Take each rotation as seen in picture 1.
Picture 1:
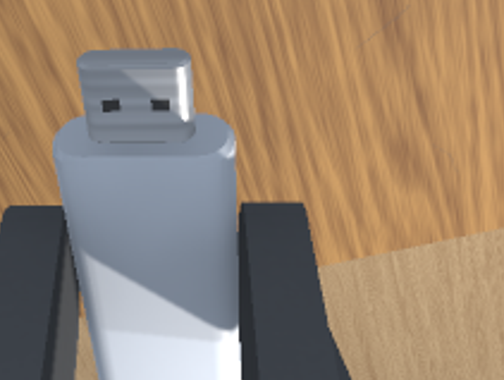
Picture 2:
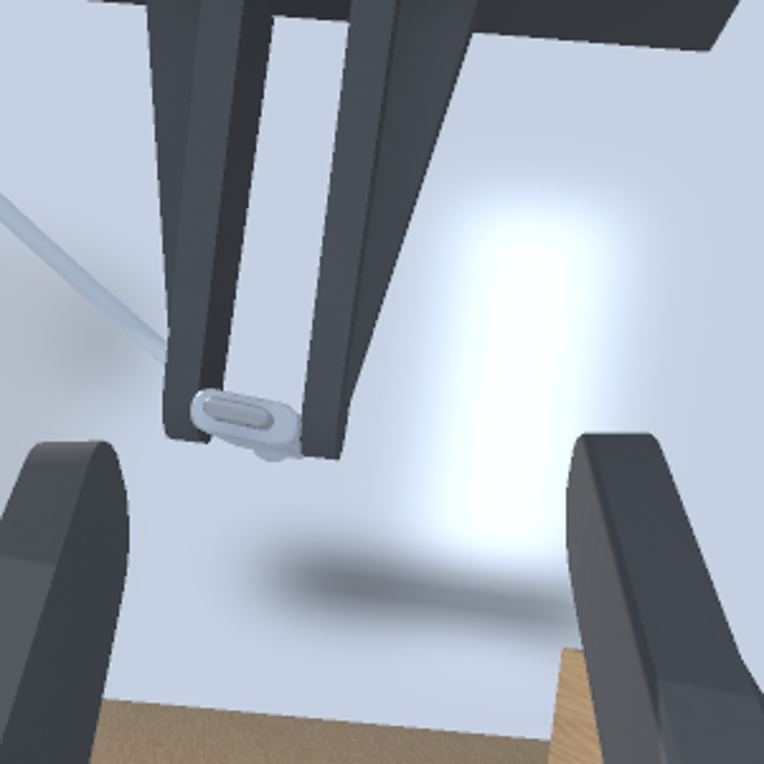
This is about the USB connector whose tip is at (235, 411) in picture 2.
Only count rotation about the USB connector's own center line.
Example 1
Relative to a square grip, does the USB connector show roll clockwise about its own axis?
Yes
